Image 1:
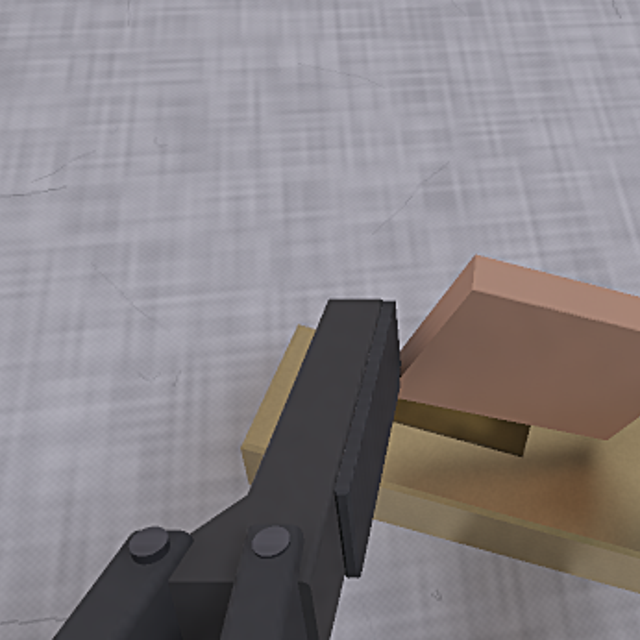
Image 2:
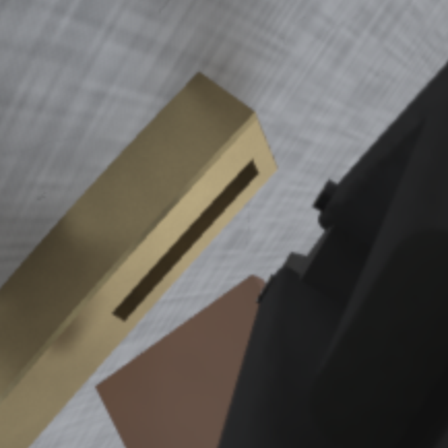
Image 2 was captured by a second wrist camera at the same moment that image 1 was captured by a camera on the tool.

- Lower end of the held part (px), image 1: (501, 403)
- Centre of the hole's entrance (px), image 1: (414, 407)
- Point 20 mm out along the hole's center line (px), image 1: (417, 358)
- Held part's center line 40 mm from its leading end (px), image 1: (595, 314)
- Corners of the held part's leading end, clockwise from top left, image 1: (389, 364), (606, 410), (606, 441), (385, 396)
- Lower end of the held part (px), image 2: (176, 333)
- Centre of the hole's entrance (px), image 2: (186, 240)
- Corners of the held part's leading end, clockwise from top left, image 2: (94, 386), (252, 273), (262, 278), (109, 386)
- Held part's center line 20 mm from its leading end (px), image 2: (218, 411)
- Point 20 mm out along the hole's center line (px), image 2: (249, 294)
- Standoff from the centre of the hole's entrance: 13.8 mm
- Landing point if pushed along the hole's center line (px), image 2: (135, 295)
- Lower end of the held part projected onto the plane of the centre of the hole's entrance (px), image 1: (494, 435)
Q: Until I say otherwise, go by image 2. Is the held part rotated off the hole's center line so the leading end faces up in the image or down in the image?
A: Up
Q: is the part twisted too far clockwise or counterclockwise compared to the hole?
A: counterclockwise
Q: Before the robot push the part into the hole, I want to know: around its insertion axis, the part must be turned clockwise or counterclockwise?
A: Clockwise
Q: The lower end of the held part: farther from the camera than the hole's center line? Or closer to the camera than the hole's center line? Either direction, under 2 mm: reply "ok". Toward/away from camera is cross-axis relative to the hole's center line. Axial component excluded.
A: ok
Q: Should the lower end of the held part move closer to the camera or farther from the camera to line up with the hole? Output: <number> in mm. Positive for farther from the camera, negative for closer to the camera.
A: 1.3
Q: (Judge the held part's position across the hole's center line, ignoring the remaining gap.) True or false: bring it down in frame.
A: False
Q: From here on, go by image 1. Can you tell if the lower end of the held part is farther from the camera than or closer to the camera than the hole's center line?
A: Closer
